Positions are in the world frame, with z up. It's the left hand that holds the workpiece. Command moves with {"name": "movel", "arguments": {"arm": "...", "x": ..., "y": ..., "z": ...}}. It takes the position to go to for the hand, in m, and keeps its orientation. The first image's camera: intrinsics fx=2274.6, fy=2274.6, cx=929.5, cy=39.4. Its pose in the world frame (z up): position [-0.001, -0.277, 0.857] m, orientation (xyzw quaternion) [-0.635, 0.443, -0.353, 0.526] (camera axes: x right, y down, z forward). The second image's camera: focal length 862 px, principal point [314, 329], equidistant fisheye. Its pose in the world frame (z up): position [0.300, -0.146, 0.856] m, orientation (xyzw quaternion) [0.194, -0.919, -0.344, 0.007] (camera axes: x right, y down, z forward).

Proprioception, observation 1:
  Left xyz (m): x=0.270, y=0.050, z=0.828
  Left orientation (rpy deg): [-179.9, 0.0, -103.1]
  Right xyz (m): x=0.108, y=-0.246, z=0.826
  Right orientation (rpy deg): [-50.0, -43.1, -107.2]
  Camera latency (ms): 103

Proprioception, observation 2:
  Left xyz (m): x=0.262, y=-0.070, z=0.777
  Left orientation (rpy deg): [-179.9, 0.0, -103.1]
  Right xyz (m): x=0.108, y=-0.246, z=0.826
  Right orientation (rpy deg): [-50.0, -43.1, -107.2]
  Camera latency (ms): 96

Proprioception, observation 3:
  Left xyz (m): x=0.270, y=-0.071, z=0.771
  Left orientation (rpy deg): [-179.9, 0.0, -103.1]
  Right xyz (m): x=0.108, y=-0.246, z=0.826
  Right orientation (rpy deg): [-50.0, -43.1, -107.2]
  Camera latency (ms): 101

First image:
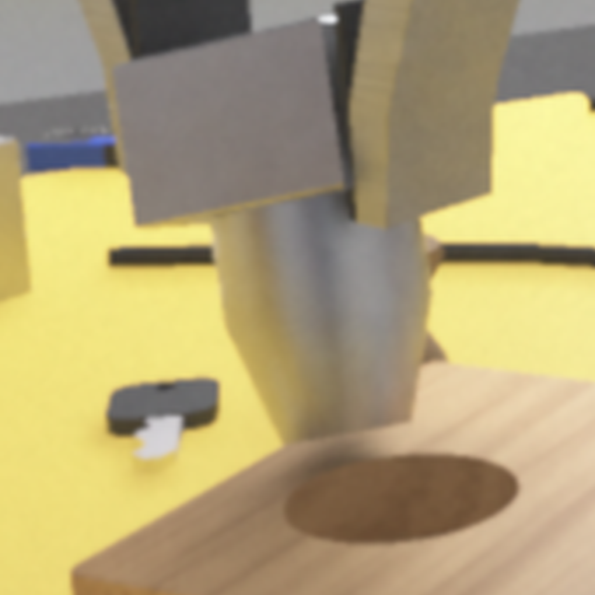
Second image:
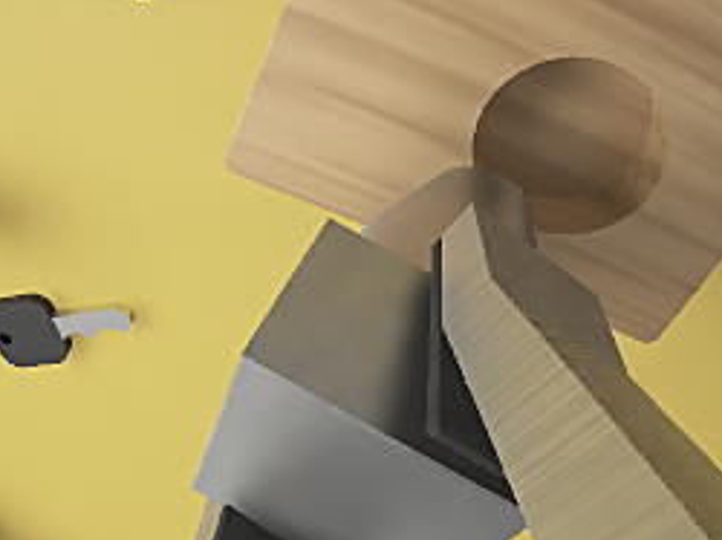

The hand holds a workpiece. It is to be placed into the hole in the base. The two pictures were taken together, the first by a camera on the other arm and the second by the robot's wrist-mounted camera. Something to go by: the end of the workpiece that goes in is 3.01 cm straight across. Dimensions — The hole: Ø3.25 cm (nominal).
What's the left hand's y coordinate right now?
-0.071 m
